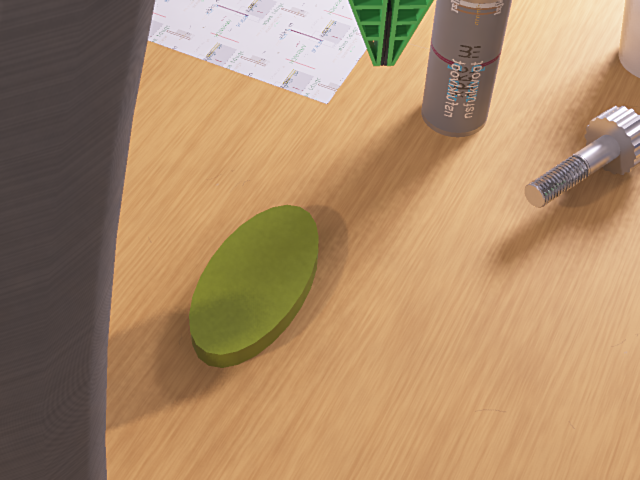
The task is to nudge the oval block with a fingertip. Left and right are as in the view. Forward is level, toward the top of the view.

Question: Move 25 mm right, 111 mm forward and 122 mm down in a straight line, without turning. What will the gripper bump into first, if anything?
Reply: Nothing
